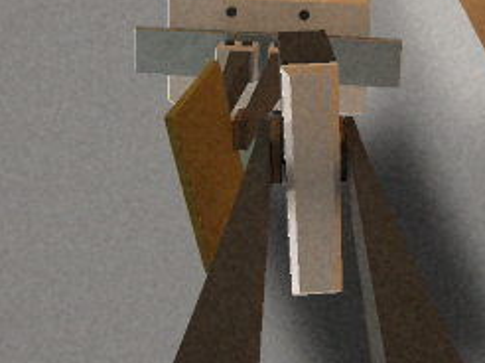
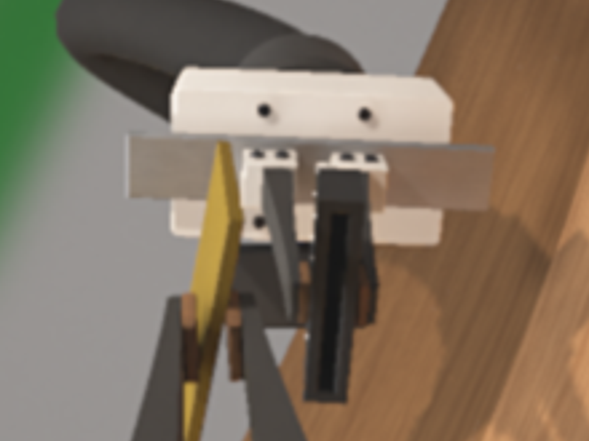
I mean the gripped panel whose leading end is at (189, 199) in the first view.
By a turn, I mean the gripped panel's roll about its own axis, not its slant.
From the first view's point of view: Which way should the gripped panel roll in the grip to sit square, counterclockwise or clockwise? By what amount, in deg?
Clockwise, 12.8 degrees
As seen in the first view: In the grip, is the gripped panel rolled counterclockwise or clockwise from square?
Counterclockwise
